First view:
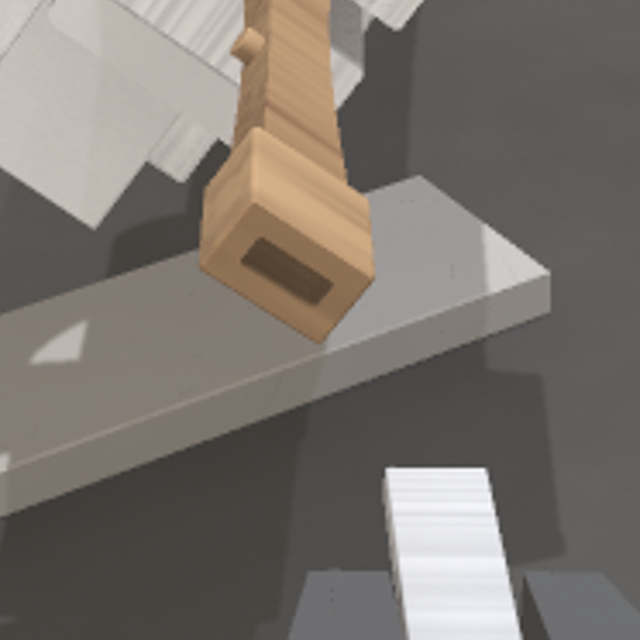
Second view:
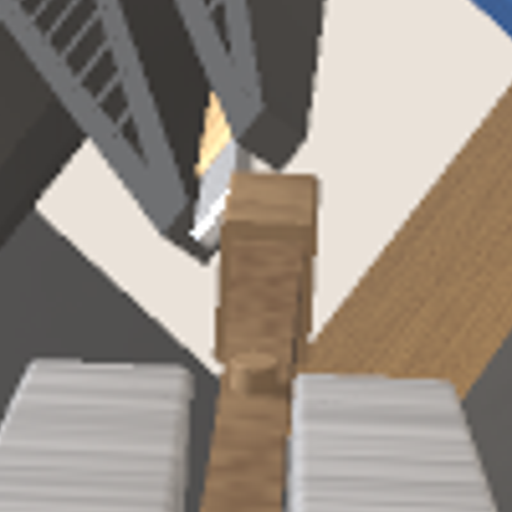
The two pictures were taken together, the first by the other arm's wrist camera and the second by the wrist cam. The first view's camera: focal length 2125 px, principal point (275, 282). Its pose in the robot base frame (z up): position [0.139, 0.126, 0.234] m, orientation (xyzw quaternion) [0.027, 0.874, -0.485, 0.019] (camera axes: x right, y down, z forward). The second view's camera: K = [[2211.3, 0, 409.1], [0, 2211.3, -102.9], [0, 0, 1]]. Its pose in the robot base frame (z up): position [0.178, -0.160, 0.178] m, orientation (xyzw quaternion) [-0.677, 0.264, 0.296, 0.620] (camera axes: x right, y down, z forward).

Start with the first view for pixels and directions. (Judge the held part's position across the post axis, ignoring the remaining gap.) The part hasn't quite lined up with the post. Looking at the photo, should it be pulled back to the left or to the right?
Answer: It should be pulled back to the right.
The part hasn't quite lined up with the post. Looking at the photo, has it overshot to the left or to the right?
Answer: It has overshot to the left.
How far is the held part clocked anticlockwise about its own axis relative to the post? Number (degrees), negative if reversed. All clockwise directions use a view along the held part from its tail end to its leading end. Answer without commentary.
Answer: 34
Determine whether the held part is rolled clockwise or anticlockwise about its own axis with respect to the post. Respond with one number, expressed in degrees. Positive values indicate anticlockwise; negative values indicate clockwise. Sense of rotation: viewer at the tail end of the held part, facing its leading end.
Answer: 34
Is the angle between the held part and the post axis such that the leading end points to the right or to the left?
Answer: left
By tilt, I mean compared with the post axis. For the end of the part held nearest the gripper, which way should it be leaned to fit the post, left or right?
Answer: left
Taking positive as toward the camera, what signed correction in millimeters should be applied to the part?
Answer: -1 mm
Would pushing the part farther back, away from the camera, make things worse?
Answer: No
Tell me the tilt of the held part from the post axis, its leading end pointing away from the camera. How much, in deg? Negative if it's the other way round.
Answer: 0
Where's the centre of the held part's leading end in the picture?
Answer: (287, 273)
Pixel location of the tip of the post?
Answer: (434, 478)
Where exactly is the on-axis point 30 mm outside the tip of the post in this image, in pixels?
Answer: (395, 245)
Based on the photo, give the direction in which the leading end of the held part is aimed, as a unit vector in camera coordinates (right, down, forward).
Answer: [0.00, 0.46, -0.89]
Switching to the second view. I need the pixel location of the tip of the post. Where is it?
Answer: (221, 218)
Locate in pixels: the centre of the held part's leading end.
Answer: (270, 238)
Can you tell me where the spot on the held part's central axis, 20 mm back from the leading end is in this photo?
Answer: (261, 334)
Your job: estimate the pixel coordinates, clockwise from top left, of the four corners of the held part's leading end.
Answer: (230, 168), (320, 174), (311, 307), (222, 301)
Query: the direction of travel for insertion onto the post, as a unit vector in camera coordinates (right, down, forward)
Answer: [-0.05, -0.15, 0.99]
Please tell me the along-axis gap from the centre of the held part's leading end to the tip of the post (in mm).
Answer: 26
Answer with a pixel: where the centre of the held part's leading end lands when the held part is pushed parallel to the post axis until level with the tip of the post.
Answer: (275, 150)
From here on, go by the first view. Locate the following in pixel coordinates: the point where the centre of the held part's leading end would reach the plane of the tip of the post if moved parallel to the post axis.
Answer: (300, 477)
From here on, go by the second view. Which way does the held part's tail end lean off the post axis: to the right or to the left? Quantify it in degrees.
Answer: 1 degree left
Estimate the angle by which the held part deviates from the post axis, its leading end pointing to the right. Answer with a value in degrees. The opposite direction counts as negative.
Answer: 1
